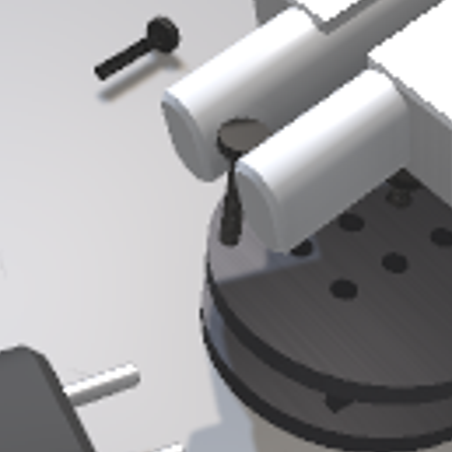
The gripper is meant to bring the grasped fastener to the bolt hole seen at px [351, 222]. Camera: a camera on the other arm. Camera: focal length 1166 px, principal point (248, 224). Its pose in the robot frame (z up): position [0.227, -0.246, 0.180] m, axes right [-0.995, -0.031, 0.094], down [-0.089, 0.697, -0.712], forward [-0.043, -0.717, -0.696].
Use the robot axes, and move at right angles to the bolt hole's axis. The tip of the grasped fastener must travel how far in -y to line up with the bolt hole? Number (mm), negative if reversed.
+17.3
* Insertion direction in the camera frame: [-0.09, 0.71, 0.70]
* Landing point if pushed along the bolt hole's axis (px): (224, 275)
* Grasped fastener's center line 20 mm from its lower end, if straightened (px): (238, 157)

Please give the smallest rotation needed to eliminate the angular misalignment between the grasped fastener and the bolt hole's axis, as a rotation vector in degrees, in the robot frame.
[-2, 2, 0]
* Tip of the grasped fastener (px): (228, 240)

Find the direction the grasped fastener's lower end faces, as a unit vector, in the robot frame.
[0.03, 0.03, -1.00]

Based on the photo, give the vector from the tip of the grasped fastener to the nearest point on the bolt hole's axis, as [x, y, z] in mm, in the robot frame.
[-24.4, -17.3, 0.0]
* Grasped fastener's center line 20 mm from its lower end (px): (242, 155)

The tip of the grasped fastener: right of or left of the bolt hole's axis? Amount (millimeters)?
Left, 22.3 mm

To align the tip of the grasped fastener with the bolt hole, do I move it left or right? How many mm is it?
Right, 22.3 mm

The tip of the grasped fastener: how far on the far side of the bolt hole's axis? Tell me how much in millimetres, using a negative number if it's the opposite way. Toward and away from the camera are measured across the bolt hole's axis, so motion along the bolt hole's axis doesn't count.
-19.9

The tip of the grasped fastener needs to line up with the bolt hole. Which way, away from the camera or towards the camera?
Away
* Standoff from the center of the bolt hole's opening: 9.4 mm
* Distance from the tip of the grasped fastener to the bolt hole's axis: 29.9 mm
